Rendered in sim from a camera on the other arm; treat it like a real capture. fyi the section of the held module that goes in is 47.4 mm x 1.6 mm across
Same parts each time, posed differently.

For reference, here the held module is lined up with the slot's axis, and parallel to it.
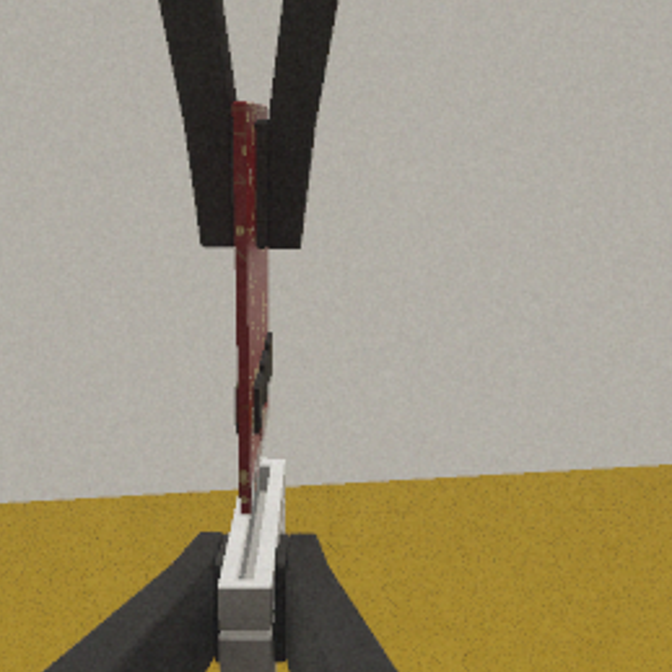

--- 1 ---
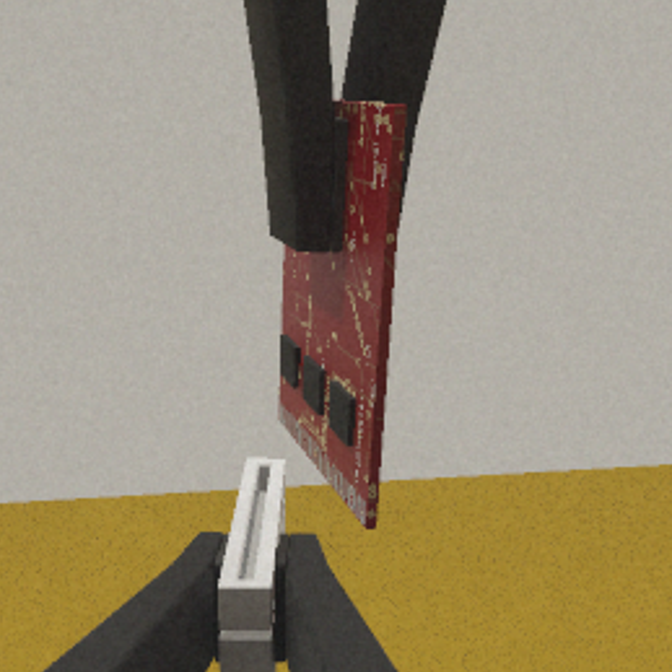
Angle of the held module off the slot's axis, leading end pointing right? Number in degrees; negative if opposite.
-1.8
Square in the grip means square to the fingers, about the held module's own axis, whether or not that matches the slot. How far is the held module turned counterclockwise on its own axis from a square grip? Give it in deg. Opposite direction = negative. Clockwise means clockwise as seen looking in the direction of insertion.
0.0
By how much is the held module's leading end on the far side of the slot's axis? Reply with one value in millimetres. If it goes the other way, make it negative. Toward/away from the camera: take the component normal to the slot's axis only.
-6.4
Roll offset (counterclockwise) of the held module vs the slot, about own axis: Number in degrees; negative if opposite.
17.3
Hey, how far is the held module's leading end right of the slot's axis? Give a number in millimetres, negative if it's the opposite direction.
10.6
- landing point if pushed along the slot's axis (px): (319, 528)
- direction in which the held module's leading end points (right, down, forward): [-0.06, 0.94, 0.34]
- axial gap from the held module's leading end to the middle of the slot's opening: 10.8 mm

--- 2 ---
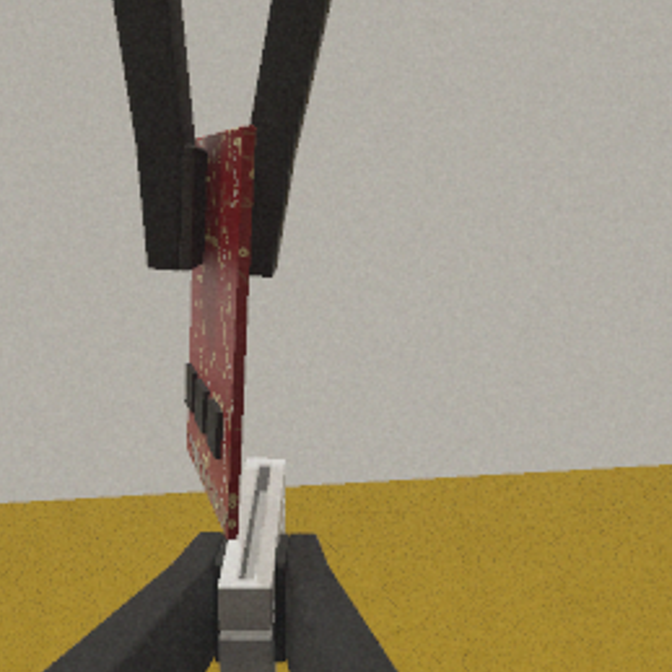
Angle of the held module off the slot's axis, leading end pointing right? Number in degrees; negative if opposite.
-3.3
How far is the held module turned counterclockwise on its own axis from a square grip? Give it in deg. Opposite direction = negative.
14.5
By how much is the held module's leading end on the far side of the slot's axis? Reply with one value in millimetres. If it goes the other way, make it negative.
-2.7
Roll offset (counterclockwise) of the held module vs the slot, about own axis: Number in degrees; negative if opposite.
14.5
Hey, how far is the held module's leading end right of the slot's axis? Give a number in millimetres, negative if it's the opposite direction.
-7.9
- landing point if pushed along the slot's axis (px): (209, 520)
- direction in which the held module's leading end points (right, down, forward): [-0.08, 0.97, 0.25]
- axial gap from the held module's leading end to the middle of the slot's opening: 5.9 mm
